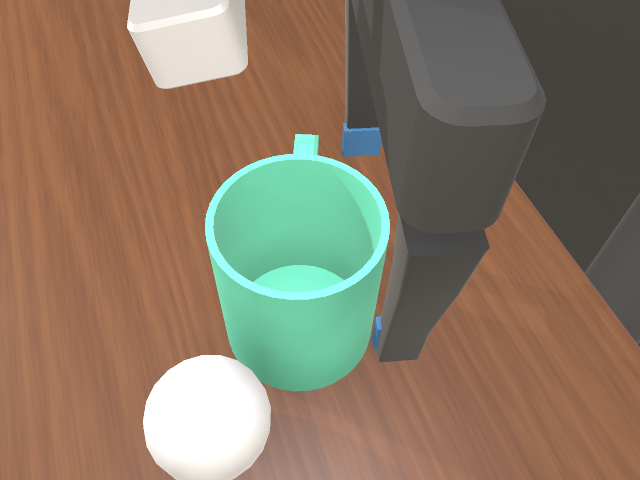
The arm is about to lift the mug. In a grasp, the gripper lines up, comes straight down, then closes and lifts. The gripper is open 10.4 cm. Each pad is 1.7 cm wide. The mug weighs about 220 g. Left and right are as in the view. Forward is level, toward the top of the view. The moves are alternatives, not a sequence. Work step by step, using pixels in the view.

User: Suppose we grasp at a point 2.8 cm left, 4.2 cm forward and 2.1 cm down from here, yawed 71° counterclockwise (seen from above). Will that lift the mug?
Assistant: Open fingertips: (225, 178) and (412, 215)
Their height above the table: 4.8 cm
Way in: clear.
The fingers overlap it by 3.2 cm from their tips.
Width at the pads: 1.2 cm
Once gripped, the pads press on it head-on.
Weight: about 220 g
Center of mass: (299, 274), 5.0 cm horizontally from the middle of where it's gripped
The pads can hold that.
Answer: Yes

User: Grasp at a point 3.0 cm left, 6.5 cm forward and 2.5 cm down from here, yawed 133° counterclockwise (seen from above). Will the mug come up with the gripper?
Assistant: Open fingertips: (247, 223) and (370, 123)
Their height above the table: 4.4 cm
Way in: a finger hits the mug at (251, 171).
Answer: No

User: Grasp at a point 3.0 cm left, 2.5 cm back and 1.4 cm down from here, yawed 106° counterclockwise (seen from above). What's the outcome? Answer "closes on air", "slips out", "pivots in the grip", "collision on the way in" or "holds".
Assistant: Open fingertips: (201, 332) and (411, 262)
Their height above the table: 5.5 cm
Way in: clear.
The fingers overlap it by 3.6 cm from their tips.
Width at the pads: 7.6 cm
Once gripped, the pads press on it about 10° from head-on.
Weight: about 220 g
Center of mass: (299, 274), 2.3 cm horizontally from the middle of where it's gripped
The pads can hold that.
Answer: holds

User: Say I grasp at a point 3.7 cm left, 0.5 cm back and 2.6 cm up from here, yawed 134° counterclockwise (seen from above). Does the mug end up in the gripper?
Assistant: Open fingertips: (205, 285) and (370, 144)
Their height above the table: 9.5 cm
Way in: clear.
Between the pads: nothing. They close 0.3 cm short of it.
Answer: No.

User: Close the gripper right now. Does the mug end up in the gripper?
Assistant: Open fingertips: (361, 156) and (394, 336)
Their height above the table: 6.9 cm
Way in: clear.
The fingers overlap it by 2.3 cm from their tips.
They meet a corner or a slope.
That's too steep for friction to hold.
Answer: No.

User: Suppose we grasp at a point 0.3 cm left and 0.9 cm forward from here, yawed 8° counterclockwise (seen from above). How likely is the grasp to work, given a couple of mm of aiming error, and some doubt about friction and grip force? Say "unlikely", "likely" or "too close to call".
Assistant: Open fingertips: (342, 145) and (401, 315)
Their height above the table: 6.9 cm
Way in: clear.
The fingers overlap it by 2.3 cm from their tips.
They meet a corner or a slope.
That's too steep for friction to hold.
Answer: unlikely
